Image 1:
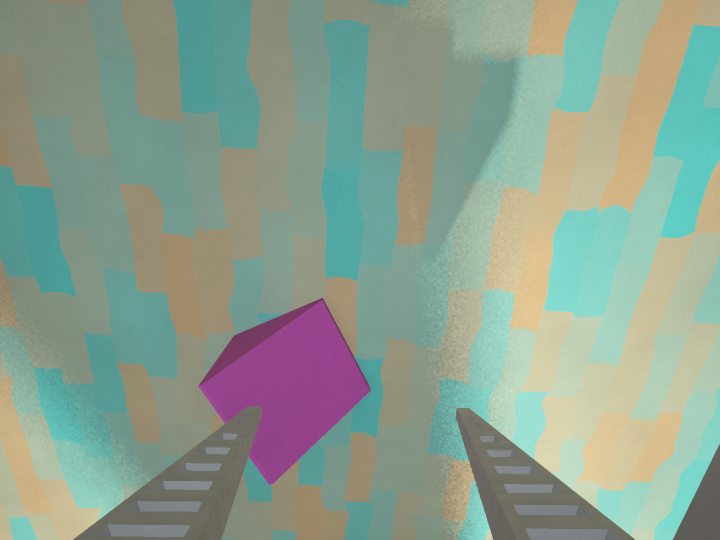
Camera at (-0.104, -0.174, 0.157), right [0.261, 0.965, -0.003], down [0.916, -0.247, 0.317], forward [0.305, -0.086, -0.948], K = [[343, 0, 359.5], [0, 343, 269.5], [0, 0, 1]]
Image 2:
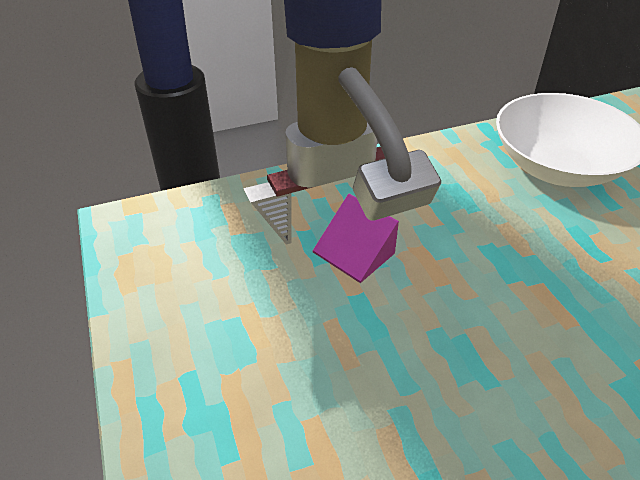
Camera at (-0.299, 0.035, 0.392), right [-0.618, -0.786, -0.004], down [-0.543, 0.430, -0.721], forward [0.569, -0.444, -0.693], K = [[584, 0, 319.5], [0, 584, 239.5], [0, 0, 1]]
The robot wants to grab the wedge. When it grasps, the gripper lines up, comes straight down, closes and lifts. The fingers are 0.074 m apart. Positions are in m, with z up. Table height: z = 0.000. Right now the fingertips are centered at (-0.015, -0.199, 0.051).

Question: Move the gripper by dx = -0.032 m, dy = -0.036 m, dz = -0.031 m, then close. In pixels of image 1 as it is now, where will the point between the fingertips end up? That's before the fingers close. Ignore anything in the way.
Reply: (263, 322)

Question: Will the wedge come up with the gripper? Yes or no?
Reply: No
